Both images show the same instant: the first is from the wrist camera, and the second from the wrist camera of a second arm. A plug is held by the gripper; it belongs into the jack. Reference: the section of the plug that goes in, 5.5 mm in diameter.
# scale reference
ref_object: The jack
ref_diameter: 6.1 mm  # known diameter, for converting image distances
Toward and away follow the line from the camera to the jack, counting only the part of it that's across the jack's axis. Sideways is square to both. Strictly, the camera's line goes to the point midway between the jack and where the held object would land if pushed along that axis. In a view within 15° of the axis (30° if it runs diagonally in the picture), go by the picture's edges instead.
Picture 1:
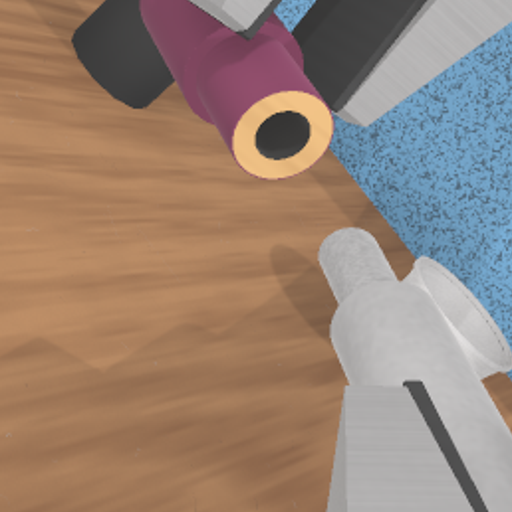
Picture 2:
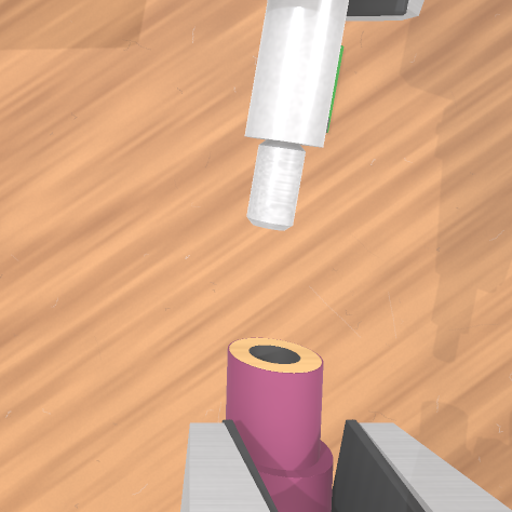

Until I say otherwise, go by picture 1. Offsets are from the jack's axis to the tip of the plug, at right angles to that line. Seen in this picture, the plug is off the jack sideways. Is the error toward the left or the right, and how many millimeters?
Toward the left, 0.8 mm
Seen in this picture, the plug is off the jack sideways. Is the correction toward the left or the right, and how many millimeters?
Toward the right, 0.8 mm
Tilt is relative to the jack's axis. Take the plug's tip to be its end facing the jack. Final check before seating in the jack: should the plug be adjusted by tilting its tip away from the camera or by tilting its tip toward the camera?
It should be adjusted by tilting its tip 8° toward the camera.
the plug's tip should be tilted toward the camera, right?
yes
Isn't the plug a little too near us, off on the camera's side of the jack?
No
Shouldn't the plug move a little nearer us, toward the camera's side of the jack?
Yes
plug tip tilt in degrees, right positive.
4
